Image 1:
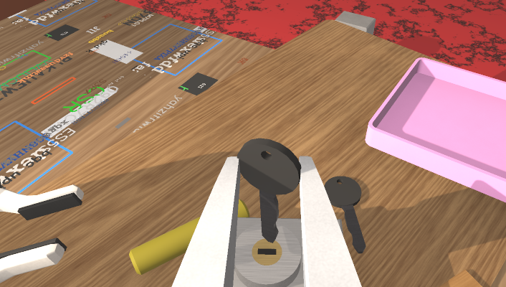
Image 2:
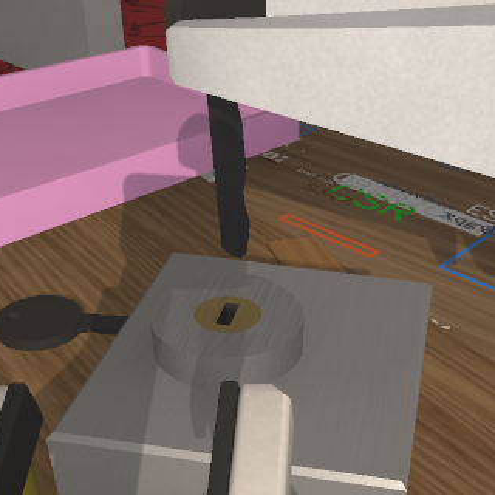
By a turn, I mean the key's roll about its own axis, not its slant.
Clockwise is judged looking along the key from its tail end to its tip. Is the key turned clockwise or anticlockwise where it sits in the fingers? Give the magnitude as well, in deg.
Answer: clockwise, 21°
